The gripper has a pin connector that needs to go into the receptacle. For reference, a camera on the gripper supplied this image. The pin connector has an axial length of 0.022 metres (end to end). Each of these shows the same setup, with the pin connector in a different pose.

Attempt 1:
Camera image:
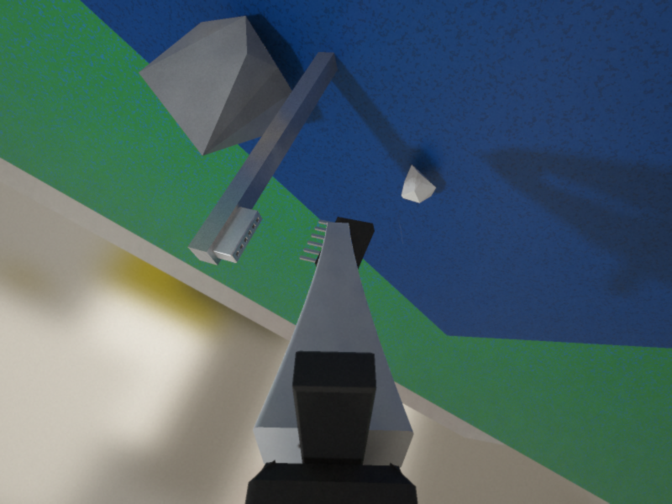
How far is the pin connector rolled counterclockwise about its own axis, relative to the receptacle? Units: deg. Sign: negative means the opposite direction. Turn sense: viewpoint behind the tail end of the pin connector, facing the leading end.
-1

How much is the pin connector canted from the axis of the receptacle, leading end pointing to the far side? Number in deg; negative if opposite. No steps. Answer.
1

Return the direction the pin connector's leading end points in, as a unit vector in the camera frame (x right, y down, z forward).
[-0.90, -0.21, 0.38]

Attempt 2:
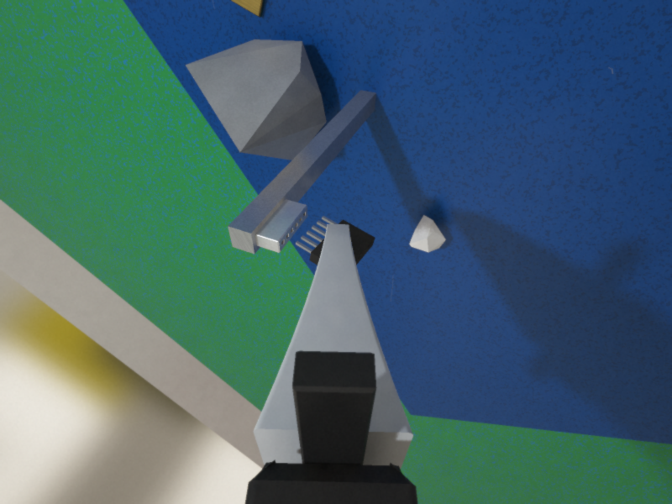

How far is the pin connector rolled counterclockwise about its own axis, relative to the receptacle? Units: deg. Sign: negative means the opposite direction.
0

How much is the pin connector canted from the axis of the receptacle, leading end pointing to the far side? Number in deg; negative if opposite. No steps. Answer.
-1

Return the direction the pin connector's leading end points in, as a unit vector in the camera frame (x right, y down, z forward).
[-0.84, -0.49, 0.24]

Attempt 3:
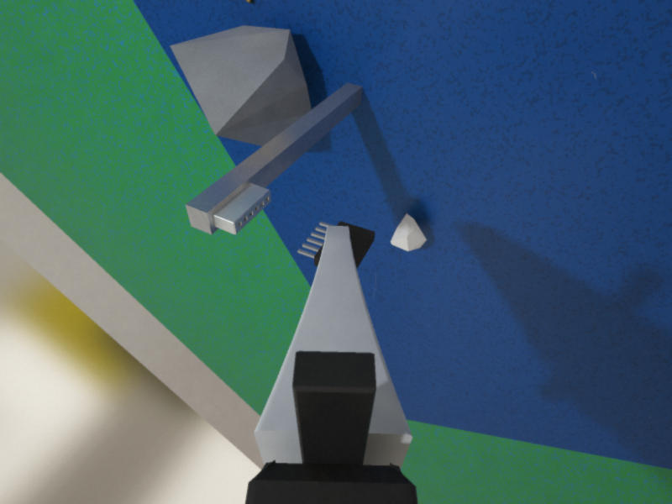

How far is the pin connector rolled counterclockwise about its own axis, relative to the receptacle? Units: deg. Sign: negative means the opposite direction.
1

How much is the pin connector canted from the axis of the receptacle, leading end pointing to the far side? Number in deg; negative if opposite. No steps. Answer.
0

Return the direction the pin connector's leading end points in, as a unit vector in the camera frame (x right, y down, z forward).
[-0.90, -0.31, 0.30]

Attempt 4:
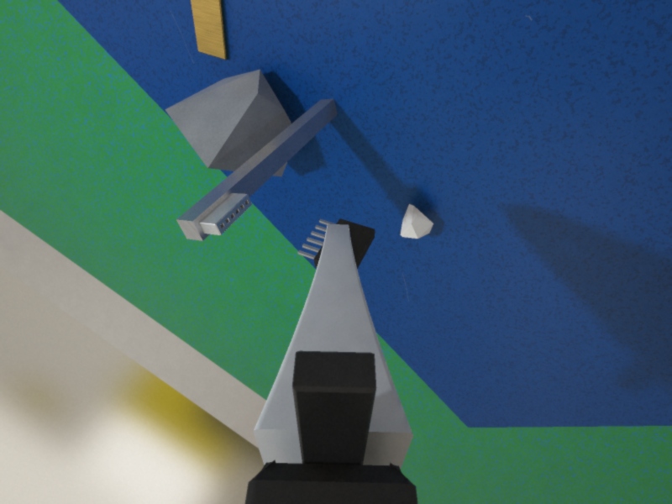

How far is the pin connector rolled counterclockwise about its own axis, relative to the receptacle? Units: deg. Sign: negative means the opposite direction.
6

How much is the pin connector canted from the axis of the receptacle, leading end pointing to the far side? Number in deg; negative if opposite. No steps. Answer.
-9

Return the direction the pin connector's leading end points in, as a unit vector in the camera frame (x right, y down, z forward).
[-0.90, -0.31, 0.30]
